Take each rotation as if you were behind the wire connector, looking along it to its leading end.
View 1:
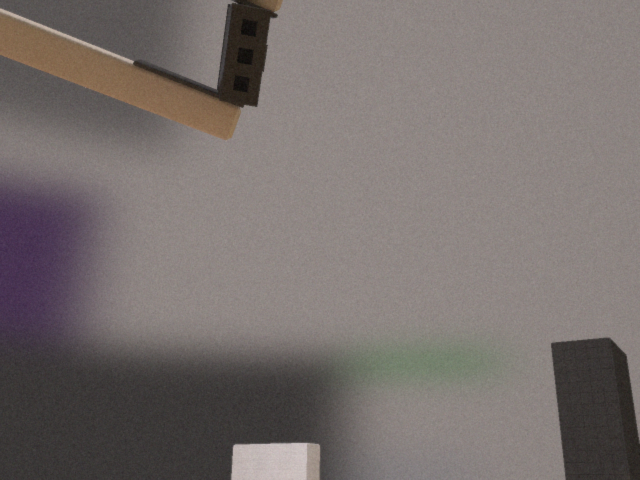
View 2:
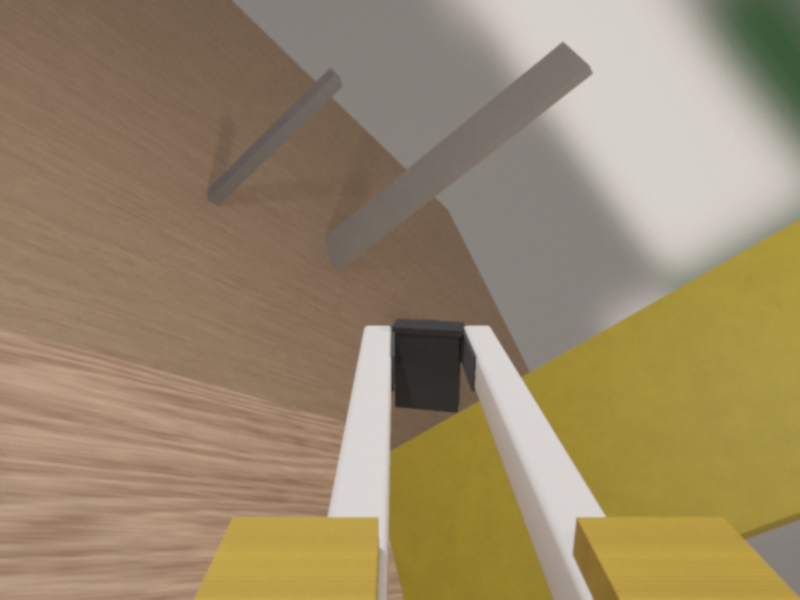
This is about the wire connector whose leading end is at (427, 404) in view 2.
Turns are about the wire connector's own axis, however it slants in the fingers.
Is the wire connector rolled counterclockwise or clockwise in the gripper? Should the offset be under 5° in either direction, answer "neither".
clockwise
